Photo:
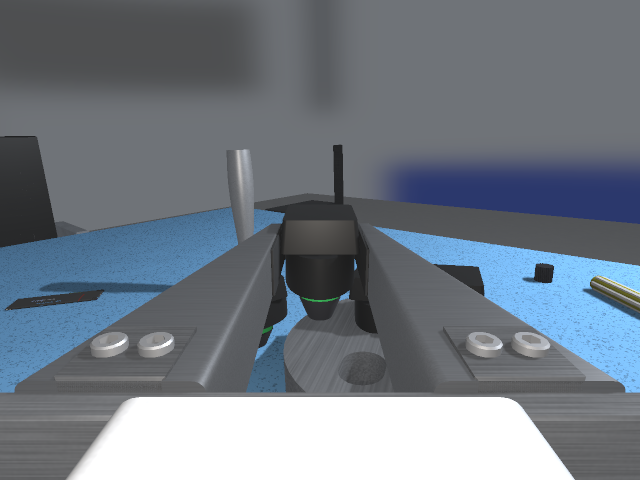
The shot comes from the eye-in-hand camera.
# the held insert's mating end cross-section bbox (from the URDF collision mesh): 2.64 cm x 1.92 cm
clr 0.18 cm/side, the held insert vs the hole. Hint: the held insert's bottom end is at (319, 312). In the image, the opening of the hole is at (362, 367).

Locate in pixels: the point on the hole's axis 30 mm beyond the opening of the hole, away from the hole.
(362, 311)
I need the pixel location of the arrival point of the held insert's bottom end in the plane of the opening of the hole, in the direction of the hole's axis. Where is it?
(322, 370)
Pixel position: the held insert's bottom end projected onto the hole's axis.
(362, 309)
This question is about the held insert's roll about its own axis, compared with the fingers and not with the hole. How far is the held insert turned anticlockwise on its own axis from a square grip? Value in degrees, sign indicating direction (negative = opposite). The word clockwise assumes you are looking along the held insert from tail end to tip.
0
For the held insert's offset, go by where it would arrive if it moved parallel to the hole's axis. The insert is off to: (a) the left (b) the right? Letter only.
a
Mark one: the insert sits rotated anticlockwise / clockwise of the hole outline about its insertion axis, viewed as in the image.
anticlockwise
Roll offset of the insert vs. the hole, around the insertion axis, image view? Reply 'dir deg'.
ccw 17
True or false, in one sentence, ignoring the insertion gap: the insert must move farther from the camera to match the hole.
True, it must move farther from the camera.
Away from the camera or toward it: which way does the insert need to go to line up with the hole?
away
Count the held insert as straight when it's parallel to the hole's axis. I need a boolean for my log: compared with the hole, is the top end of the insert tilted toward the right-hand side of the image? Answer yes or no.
yes
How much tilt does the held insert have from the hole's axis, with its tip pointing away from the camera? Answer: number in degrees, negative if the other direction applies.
1
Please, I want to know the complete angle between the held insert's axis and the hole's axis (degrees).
2 deg
